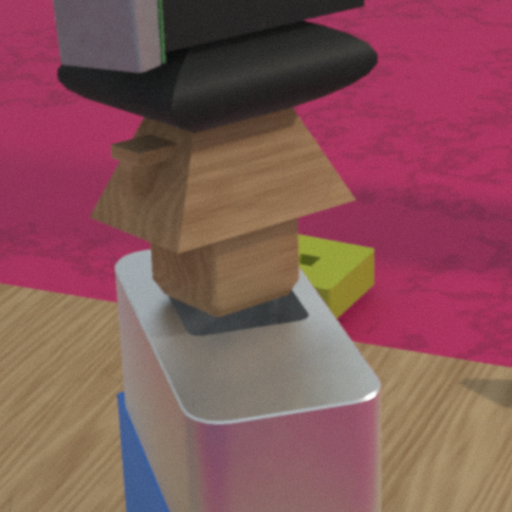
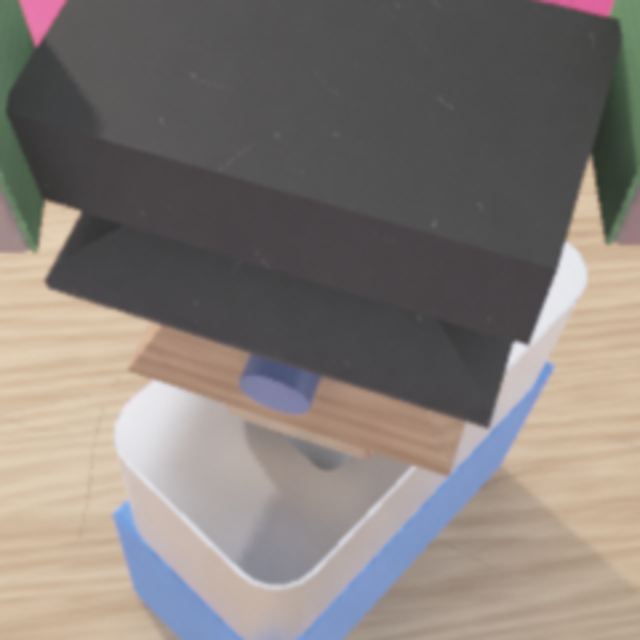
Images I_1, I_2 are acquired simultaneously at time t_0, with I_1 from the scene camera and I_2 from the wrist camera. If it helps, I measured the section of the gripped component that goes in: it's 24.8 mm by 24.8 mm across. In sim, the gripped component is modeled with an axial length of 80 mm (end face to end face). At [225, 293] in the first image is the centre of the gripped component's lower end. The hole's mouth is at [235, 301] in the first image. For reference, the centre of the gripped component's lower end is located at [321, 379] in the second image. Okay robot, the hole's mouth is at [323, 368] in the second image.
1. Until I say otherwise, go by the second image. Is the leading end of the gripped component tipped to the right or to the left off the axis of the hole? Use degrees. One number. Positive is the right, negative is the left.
4
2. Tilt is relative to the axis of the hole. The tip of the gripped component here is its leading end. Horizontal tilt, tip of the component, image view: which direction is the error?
Right
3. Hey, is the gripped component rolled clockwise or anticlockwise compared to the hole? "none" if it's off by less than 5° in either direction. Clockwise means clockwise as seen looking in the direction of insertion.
anticlockwise
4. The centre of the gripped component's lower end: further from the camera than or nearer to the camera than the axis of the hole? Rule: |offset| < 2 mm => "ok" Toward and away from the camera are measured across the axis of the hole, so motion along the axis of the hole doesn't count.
nearer
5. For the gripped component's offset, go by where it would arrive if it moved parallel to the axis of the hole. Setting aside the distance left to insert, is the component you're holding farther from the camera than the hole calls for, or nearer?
Nearer
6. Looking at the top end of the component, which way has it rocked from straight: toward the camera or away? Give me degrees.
Toward the camera, 3°
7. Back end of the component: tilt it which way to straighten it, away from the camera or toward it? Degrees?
Away from the camera, 3°
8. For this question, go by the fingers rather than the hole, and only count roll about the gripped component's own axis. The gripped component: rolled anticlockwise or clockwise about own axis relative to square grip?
clockwise
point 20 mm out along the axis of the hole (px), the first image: [232, 222]
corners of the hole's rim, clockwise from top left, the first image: [162, 285], [277, 268], [312, 319], [190, 337]
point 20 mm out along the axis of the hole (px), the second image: [332, 309]
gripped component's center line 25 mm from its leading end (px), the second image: [321, 311]
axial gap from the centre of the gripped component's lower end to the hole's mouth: 1.4 mm
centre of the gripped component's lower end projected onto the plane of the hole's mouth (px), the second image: [321, 383]
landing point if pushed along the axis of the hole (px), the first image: [226, 298]
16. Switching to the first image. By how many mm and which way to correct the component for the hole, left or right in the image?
2.1 mm right
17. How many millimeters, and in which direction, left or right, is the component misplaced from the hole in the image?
2.1 mm, left
